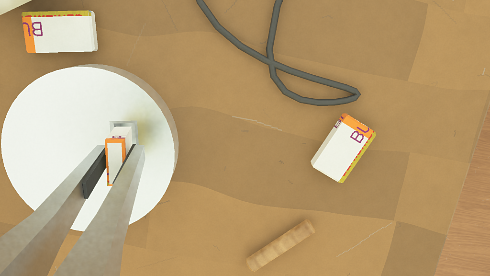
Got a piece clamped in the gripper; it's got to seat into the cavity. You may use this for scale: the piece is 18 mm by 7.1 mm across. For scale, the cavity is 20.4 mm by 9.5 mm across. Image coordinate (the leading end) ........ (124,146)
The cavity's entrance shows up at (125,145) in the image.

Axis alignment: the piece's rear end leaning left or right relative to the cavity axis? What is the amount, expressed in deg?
Right, 7°

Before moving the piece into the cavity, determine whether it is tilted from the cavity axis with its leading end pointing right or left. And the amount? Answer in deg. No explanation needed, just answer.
Left, 7°

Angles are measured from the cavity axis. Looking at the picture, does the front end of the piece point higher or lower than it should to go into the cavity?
lower

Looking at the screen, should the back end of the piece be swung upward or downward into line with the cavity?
downward

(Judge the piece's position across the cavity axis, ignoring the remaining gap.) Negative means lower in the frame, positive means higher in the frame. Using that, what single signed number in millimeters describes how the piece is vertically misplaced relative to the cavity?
+1.1 mm

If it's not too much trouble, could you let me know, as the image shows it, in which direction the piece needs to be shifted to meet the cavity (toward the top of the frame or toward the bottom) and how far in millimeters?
Toward the bottom of the frame, 1.1 mm
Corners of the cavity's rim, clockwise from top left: (112,124), (134,123), (137,166), (116,167)
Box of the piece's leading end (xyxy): [117, 128, 130, 163]
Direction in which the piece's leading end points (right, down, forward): [-0.16, -0.19, 0.97]
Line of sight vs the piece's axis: 14°
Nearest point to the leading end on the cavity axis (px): (122,148)
